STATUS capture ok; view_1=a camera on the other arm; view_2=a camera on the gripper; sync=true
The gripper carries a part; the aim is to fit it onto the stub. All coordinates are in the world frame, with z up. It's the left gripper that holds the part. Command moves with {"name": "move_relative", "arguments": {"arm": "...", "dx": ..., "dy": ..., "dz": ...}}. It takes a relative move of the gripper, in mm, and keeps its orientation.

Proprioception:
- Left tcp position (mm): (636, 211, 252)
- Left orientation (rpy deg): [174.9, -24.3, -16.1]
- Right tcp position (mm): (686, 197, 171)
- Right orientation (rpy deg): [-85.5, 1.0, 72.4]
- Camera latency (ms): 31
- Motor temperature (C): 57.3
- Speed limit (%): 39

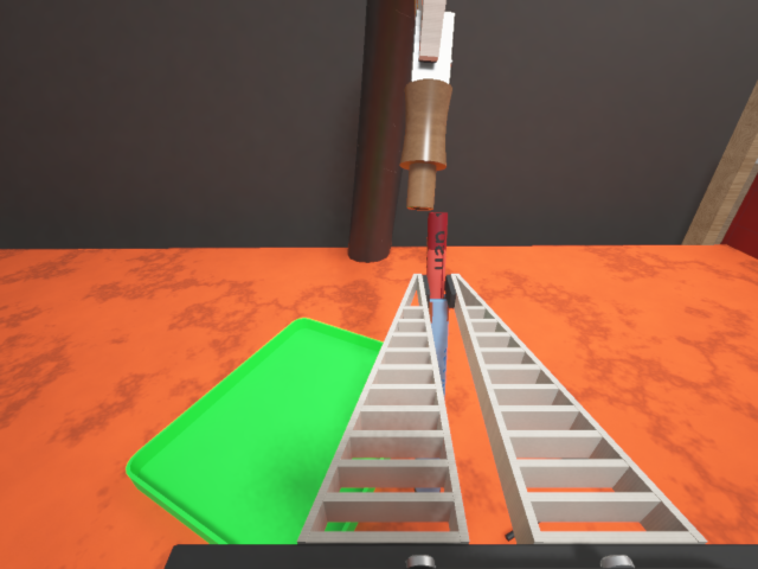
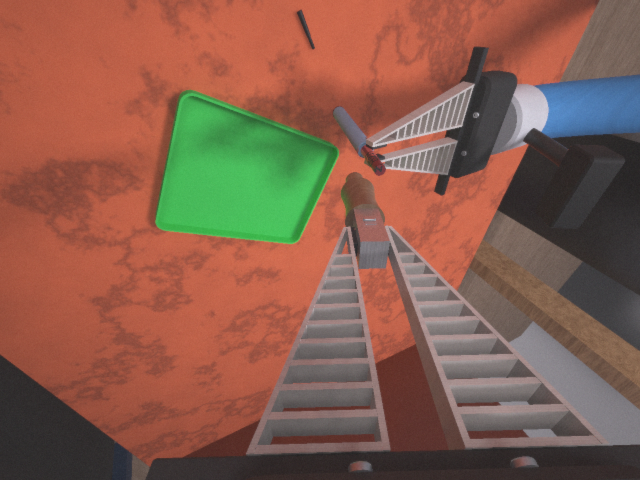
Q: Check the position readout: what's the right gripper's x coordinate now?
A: 686
